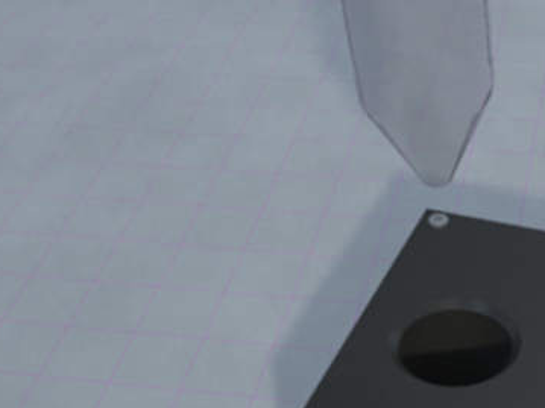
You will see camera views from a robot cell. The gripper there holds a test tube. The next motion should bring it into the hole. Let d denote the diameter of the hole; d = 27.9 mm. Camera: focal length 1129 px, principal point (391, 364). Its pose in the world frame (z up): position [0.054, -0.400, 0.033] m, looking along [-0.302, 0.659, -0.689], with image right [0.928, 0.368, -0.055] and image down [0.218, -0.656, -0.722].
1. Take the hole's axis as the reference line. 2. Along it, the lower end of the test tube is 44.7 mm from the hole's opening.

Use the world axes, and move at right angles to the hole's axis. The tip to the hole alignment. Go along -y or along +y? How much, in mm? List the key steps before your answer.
Move right ≈ 3.0 mm, along [0.94, 0.35, 0.00]
Move to the far side ≈ -4.0 mm, along [-0.35, 0.94, 0.00]
y: 3.0 × 0.35 + -4.0 × 0.94 = -2.7 mm
Final answer: -y, 2.7 mm
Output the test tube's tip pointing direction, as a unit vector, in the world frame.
[0.01, 0.17, -0.99]
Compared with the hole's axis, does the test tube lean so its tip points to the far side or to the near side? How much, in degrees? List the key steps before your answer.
If it were straight, the test tube would be seen about 56° from end-on
It's seen about 47° from end-on
Its top leans 56 - 47 = 9° to the near side, so its tip points to the far side
Final answer: far side, 9°
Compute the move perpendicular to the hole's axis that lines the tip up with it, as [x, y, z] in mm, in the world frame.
[4.2, -2.7, 0.0]
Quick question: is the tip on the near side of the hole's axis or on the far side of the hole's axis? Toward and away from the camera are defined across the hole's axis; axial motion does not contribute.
far side
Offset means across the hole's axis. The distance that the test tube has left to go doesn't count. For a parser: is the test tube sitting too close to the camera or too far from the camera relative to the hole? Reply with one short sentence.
It is too far from the camera.
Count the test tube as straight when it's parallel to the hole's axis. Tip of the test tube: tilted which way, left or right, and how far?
4° to the right
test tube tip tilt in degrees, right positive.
4
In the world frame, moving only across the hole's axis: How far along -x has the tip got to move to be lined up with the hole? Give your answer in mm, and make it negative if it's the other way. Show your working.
Move right ≈ 3.0 mm, along [0.94, 0.35, 0.00]
Move to the far side ≈ -4.0 mm, along [-0.35, 0.94, 0.00]
x: 3.0 × 0.94 + -4.0 × -0.35 = 4.2 mm
Final answer: -4.2
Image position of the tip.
(437, 176)
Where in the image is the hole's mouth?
(454, 340)
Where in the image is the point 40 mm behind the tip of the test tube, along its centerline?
(417, 21)
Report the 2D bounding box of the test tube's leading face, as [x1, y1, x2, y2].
[421, 165, 452, 187]
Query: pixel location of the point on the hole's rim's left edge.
(397, 342)
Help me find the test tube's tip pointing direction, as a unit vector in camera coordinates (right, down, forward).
[0.12, 0.60, 0.79]
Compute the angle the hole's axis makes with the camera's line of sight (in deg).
47°
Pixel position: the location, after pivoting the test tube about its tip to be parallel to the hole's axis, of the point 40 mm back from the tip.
(431, 2)
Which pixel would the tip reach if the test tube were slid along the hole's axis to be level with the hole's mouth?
(442, 330)
